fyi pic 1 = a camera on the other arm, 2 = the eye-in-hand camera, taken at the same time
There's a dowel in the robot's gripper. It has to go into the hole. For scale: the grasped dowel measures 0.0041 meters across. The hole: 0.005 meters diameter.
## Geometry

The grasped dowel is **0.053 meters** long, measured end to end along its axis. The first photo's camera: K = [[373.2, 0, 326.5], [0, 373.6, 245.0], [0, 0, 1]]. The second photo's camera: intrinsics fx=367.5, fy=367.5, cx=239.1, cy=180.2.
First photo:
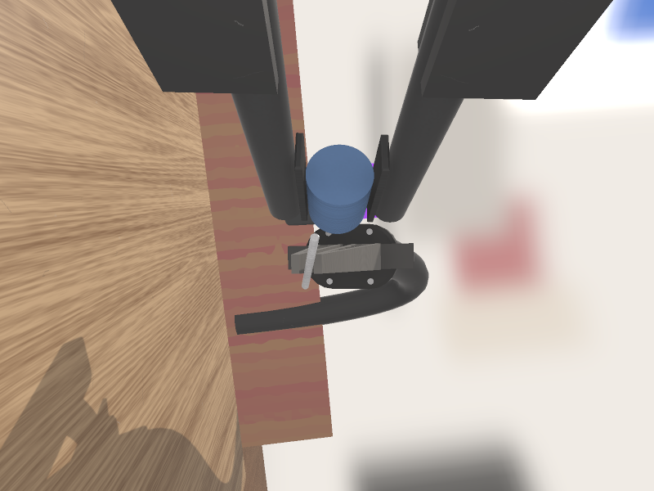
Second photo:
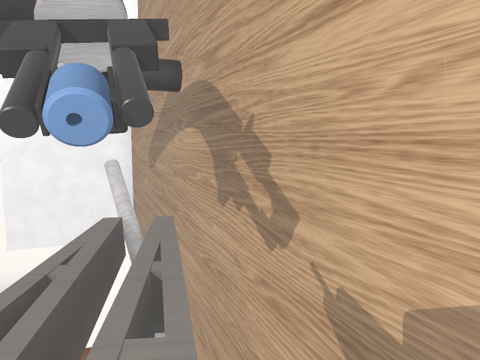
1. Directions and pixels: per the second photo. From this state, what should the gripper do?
Tilt the dowel's back end 9° left and 11° closer to the camera, pivoting on its leading end. Shift the dowel 10 mm left. Then push it straight in.
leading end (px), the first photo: (314, 236)
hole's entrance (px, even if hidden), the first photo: (340, 208)
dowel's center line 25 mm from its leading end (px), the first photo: (309, 262)
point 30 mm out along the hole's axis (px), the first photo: (337, 235)
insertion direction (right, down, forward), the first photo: [0.01, -0.32, -0.95]
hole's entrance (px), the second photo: (74, 119)
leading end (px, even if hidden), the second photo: (111, 163)
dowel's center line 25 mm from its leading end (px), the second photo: (132, 233)
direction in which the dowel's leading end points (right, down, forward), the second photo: [-0.41, -0.70, 0.59]
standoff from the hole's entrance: 28 mm
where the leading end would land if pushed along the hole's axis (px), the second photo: (107, 121)
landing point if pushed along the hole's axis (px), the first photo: (313, 211)
